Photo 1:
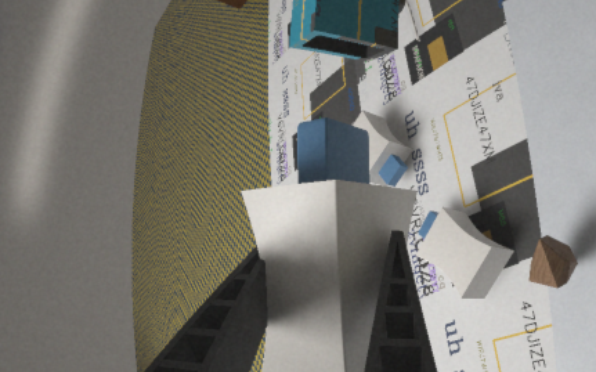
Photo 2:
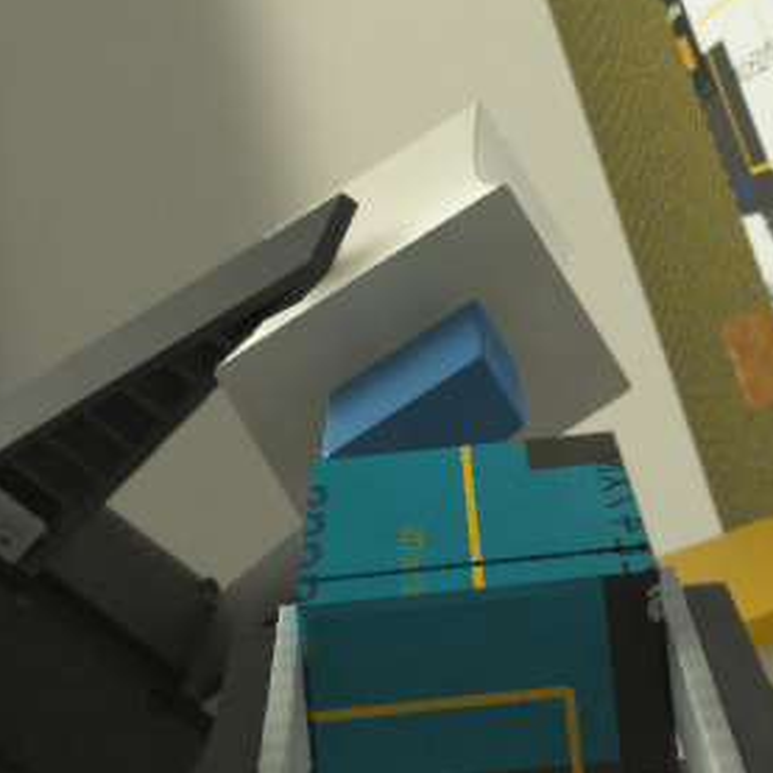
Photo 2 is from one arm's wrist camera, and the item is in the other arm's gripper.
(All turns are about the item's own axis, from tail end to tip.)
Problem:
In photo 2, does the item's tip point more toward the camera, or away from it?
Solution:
toward
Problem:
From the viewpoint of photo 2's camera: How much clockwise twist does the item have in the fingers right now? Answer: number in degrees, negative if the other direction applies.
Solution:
+21
